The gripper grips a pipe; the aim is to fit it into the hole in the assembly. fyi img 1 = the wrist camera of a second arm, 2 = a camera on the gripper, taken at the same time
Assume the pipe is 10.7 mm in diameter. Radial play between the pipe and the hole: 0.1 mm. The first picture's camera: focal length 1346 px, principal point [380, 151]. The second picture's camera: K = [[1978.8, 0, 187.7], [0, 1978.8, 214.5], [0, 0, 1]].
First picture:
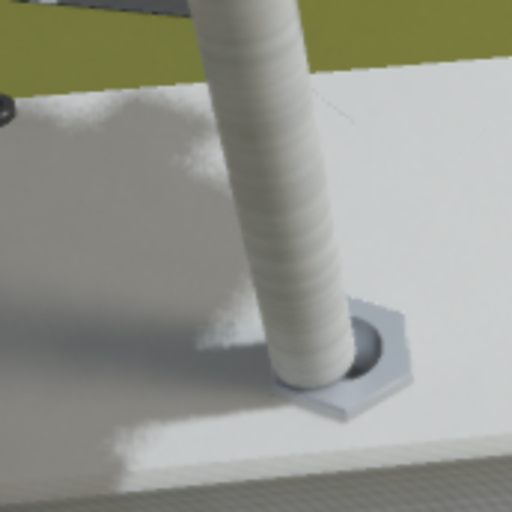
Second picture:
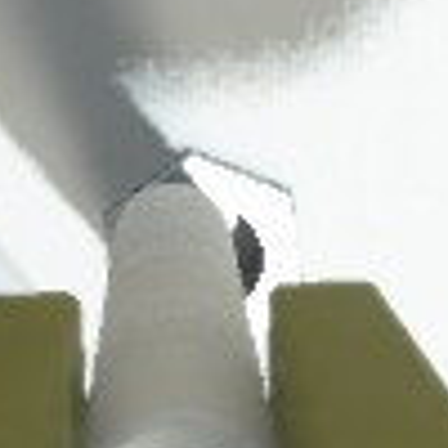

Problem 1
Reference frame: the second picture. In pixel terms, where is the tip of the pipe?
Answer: [172, 240]
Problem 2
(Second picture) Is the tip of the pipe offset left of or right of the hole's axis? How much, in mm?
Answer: 3 mm left
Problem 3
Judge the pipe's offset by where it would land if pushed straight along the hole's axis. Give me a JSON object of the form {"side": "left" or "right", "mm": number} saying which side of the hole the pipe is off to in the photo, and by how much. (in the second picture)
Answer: {"side": "left", "mm": 3}
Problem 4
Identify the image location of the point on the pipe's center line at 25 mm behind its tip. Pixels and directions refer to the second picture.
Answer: [174, 289]
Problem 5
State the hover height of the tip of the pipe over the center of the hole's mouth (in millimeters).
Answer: 1
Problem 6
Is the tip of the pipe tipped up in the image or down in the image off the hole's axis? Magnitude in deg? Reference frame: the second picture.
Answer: 4 deg down
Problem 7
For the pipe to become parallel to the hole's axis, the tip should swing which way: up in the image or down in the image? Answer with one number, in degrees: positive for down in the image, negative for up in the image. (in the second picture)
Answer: -4
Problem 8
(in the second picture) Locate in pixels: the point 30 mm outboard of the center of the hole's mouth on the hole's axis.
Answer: [215, 352]
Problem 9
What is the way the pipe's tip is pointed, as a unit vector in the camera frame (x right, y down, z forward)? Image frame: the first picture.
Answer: [0.10, 0.76, 0.64]
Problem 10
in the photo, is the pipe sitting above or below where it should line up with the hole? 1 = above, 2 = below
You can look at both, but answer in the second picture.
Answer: 1
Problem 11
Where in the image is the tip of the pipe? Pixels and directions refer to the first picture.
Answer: [313, 354]
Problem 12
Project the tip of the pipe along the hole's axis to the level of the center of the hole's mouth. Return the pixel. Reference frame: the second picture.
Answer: [172, 239]
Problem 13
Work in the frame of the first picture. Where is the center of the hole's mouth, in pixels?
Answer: [340, 347]
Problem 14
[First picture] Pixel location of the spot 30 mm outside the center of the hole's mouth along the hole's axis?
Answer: [325, 176]
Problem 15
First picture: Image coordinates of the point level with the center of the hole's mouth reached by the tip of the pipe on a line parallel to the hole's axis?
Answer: [313, 357]
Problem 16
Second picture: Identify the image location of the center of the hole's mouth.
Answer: [205, 260]
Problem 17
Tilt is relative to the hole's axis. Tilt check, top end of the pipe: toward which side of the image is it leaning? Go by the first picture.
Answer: Left
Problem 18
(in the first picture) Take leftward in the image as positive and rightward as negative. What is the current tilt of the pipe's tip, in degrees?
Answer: -4°
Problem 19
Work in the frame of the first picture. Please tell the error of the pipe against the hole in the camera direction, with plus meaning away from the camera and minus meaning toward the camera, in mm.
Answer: -1 mm
